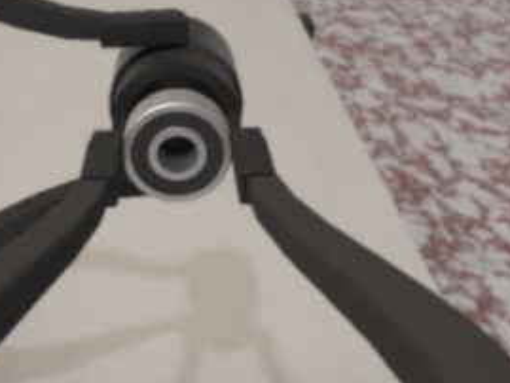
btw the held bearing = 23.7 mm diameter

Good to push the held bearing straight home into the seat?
Yes. It's lined up and straight, so guide it straight in.
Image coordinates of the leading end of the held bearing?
[177, 137]
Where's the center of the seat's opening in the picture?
[176, 123]
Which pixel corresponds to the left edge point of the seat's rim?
[125, 124]
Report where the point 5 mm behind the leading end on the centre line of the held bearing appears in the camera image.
[177, 147]
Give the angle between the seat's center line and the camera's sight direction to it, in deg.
24°
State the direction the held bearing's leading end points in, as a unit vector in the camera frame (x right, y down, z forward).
[-0.02, -0.37, 0.93]
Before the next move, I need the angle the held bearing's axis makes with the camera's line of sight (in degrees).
25°
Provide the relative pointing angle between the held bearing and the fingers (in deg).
0°
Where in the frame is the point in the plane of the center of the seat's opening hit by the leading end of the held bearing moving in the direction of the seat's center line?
[176, 123]
